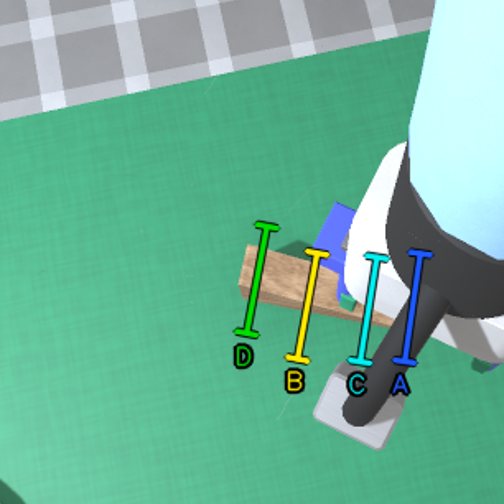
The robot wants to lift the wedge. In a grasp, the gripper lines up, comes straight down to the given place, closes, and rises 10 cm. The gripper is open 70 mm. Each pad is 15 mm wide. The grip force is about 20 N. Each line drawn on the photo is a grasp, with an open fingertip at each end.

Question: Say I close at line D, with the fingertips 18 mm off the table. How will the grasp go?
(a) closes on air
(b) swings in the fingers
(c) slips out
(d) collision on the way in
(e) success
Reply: e
